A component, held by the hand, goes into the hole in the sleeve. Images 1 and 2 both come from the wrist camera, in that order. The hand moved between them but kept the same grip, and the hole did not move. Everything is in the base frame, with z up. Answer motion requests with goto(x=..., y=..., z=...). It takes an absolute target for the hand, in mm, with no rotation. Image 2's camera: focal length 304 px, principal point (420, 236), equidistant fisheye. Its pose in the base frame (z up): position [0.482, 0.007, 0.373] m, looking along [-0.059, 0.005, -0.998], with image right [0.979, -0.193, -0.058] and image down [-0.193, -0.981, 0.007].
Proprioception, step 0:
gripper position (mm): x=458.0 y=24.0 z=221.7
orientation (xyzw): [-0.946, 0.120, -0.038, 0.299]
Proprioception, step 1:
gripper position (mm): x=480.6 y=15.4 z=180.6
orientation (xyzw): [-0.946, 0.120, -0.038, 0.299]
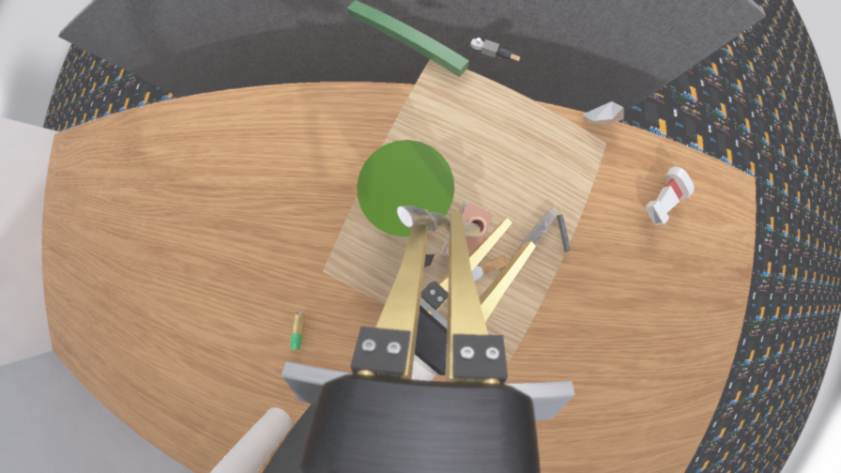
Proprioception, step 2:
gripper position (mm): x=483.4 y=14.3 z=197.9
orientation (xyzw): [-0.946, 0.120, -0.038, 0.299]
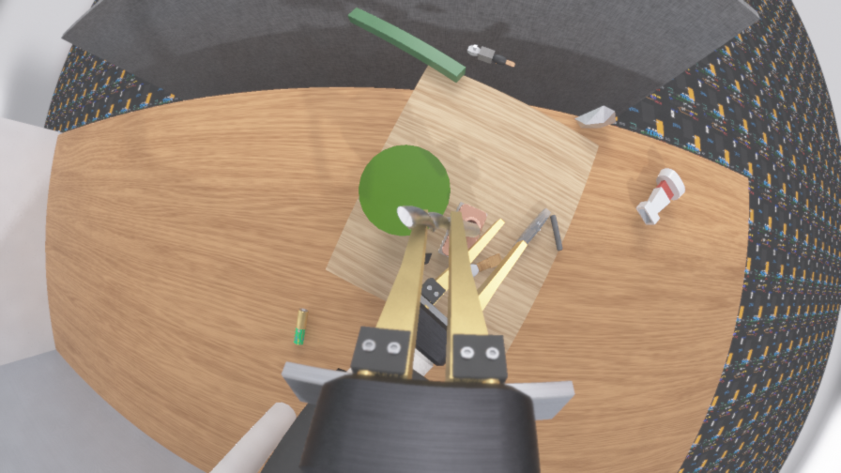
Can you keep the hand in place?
goto(x=483.4, y=14.3, z=197.9)
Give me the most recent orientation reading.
[-0.946, 0.120, -0.038, 0.299]
